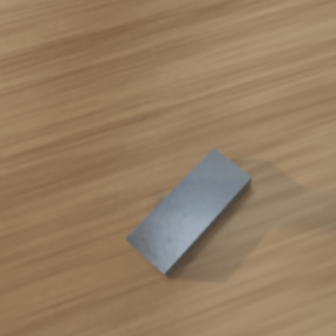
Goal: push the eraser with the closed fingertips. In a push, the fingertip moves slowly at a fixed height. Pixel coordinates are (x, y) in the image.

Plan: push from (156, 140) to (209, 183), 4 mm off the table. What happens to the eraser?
It slides, and turns clockwise by about 25° (seen from above).
